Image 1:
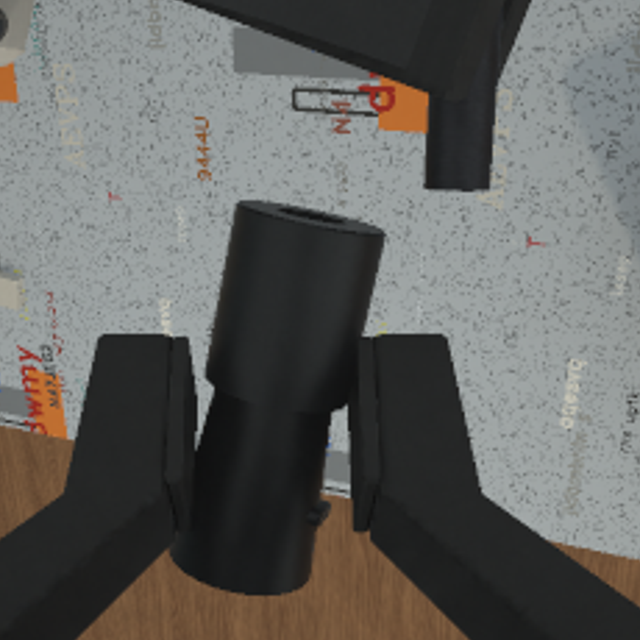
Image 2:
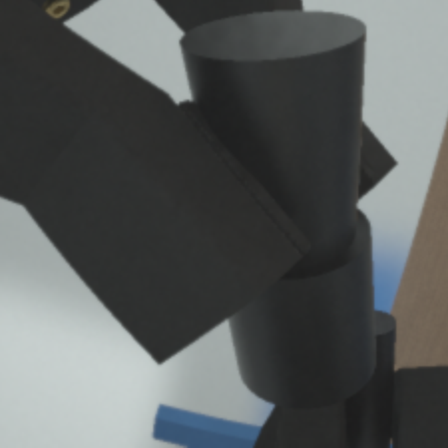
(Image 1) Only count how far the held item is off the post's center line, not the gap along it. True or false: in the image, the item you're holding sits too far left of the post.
True
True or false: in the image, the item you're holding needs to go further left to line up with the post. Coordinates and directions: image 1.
False
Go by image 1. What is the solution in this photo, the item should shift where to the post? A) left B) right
B
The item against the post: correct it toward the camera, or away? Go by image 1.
away
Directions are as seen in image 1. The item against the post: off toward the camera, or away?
toward the camera
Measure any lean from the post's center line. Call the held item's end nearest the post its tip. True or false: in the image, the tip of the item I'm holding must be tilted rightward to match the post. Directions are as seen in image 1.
False
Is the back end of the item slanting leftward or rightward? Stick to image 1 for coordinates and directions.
It slants leftward.
